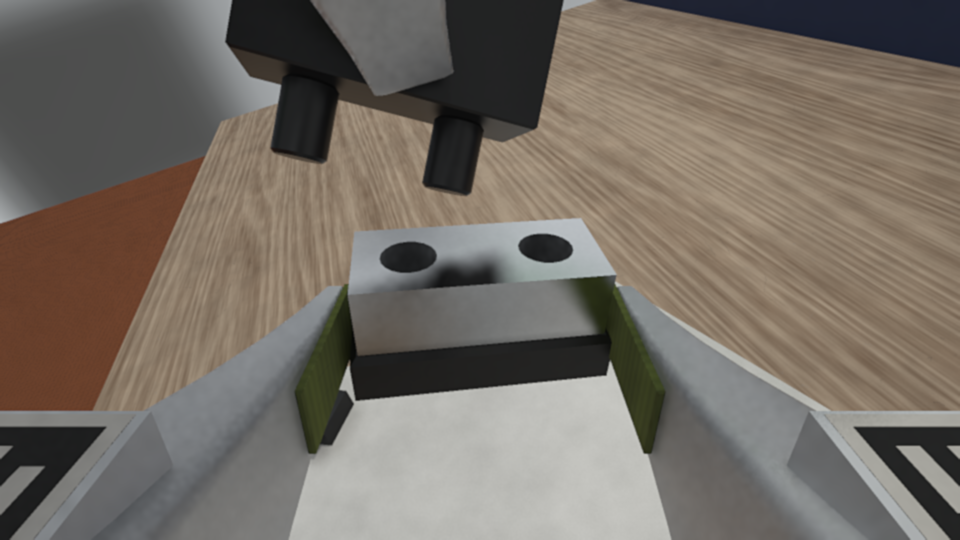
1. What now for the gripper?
Tilt the held panel's back end 14° left and 30° to the near side, pivoting on its tip. Turn it 3° clockwise, as seen from its back end. Move the held panel 17.1 mm right and 4.8 mm to the near side. Then push it straight in.

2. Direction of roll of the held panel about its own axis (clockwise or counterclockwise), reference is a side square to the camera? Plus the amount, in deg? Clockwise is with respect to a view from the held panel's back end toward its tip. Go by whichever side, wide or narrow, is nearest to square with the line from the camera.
3° counterclockwise

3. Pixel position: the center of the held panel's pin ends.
(375, 175)

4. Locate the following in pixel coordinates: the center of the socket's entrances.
(478, 251)

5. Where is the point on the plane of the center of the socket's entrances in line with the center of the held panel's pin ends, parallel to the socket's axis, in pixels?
(382, 241)
